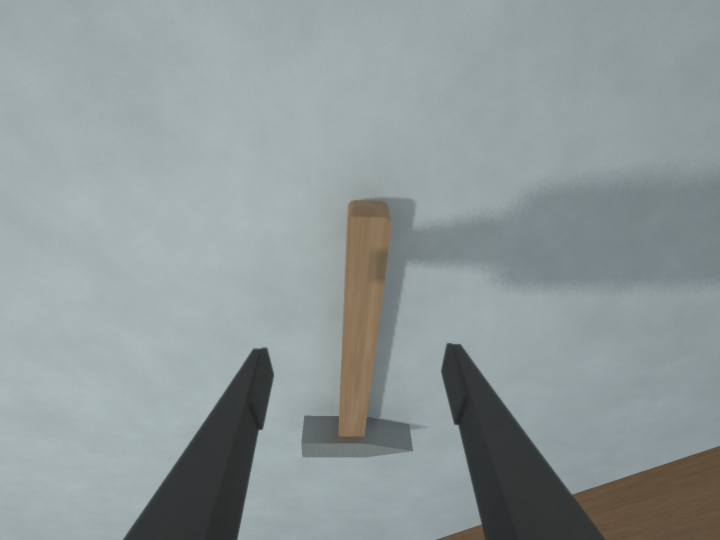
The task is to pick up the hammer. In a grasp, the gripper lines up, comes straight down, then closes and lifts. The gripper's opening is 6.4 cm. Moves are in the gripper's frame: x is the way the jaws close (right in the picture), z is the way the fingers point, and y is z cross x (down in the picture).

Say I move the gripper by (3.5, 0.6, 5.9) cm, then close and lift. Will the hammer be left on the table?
Yes
